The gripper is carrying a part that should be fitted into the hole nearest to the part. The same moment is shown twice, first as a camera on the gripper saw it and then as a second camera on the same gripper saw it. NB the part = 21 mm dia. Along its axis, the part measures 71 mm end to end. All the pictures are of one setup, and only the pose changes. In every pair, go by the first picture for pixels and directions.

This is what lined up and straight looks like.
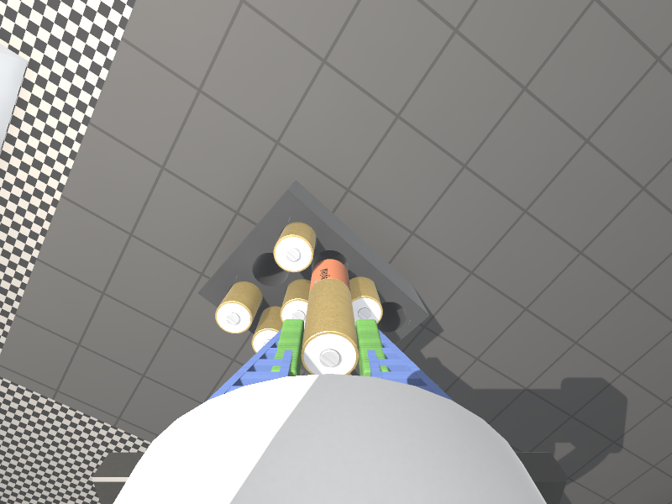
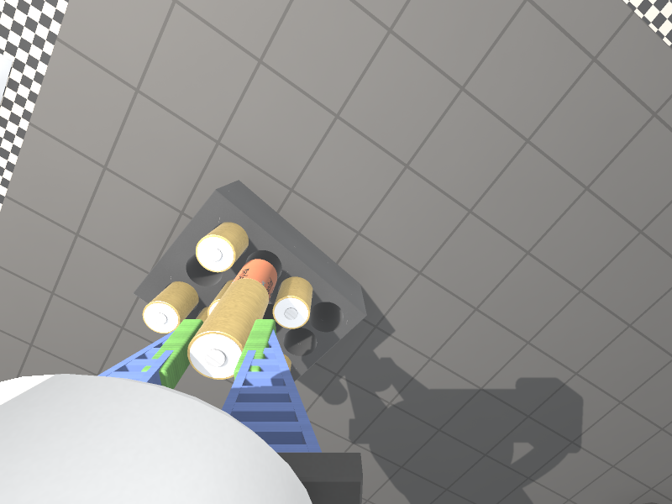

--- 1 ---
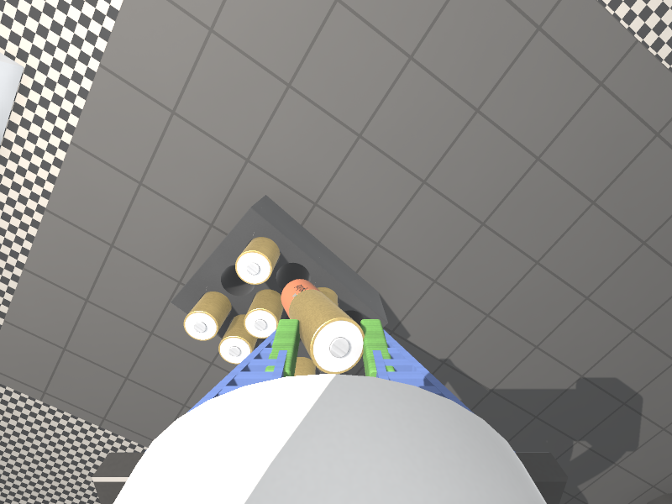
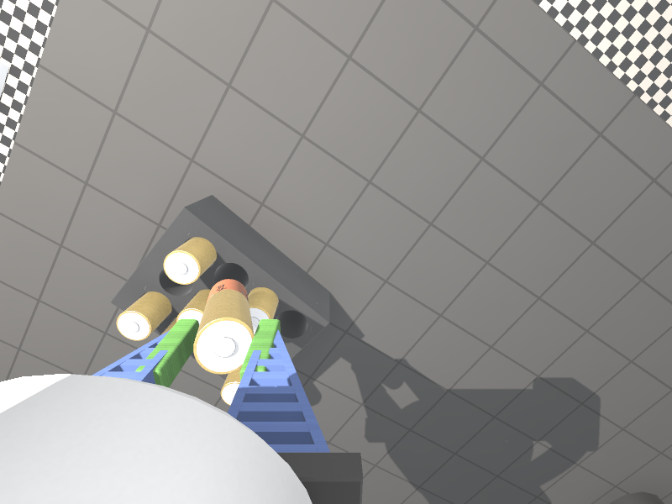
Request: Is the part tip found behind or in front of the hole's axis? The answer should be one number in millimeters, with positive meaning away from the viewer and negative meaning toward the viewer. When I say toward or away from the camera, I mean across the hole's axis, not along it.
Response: -2.3
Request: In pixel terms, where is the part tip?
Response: [299, 296]

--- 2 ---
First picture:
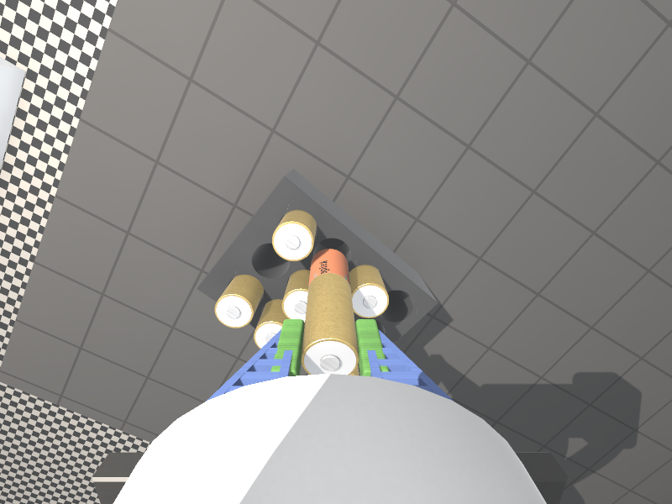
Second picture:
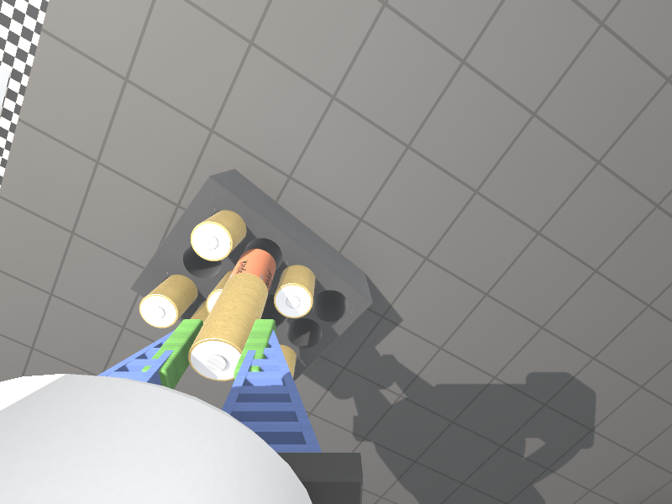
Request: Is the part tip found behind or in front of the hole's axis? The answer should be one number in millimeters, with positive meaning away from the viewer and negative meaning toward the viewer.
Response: +2.2
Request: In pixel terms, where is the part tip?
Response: [329, 265]
